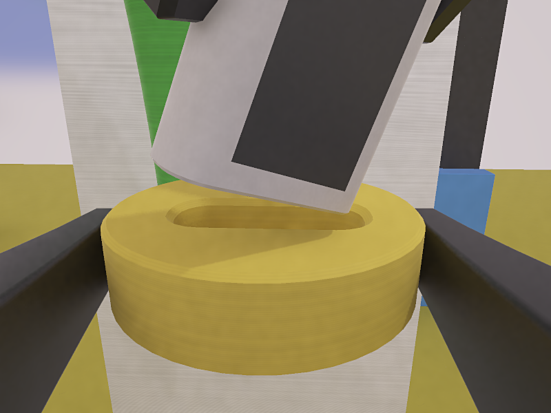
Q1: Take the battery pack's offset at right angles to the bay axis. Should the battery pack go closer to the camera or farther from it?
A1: Farther

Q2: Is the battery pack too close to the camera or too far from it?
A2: Too close

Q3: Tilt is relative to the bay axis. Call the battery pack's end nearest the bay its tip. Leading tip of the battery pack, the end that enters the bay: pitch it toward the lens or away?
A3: Away

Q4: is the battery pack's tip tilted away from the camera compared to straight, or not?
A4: no

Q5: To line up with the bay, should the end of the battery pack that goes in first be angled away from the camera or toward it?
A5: away

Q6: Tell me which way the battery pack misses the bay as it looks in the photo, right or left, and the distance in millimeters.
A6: Left, 1.8 millimeters

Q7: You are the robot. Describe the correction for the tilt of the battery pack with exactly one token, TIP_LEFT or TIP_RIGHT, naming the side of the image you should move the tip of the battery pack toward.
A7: TIP_RIGHT
